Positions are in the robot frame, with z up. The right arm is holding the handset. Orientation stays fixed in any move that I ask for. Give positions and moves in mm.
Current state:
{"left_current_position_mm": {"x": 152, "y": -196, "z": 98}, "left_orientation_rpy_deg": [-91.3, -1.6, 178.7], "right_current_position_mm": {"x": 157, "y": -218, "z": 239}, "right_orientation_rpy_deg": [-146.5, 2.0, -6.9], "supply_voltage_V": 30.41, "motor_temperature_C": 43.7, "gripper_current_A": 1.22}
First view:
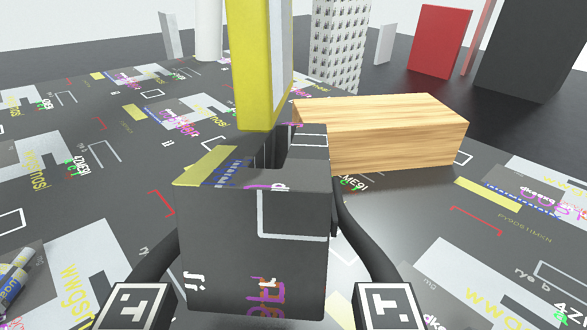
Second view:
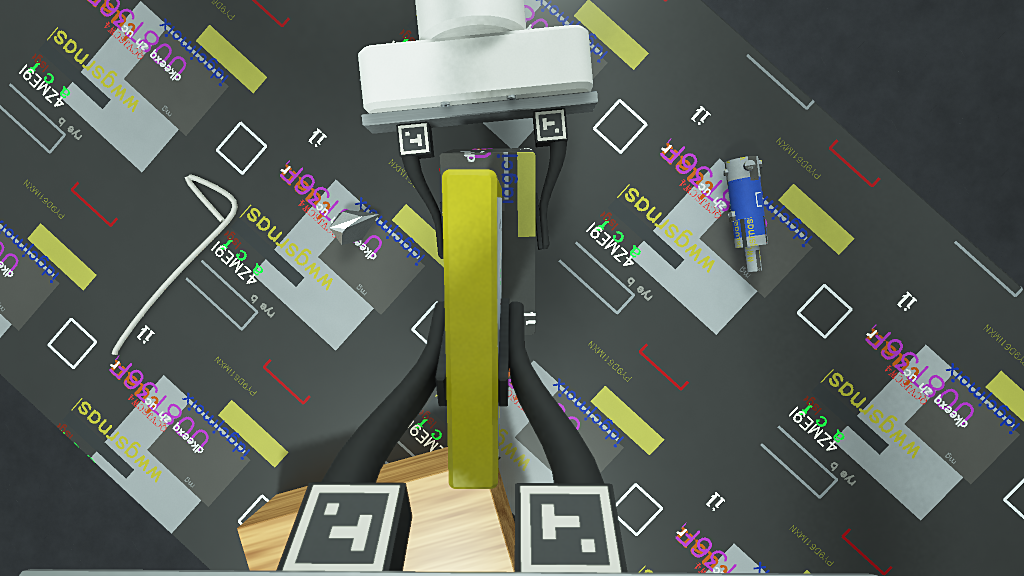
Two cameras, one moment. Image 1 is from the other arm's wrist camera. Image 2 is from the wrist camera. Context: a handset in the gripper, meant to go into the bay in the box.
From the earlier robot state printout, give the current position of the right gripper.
{"x": 157, "y": -218, "z": 239}

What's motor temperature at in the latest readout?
43.7 C
